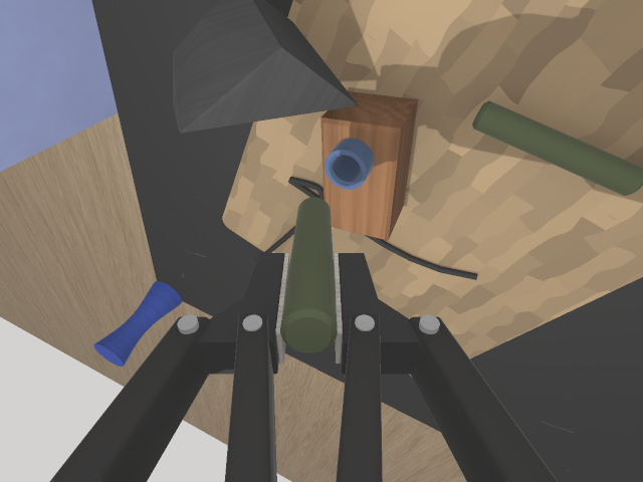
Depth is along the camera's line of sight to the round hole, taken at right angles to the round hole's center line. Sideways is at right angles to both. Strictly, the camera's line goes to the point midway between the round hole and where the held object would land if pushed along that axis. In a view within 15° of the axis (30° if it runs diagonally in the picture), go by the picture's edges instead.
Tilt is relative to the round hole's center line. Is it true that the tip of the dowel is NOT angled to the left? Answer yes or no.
no
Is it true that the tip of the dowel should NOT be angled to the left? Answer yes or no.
yes
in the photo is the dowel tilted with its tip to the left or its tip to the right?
left
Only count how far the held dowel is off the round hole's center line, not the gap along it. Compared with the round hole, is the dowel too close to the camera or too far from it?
Too far
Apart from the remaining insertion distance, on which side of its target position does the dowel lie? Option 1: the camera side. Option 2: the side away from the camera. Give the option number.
2
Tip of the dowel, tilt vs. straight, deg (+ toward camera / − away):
-25°
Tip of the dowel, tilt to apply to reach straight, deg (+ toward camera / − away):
25°
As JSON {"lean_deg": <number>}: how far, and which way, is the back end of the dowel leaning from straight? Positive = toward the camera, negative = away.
{"lean_deg": 25}
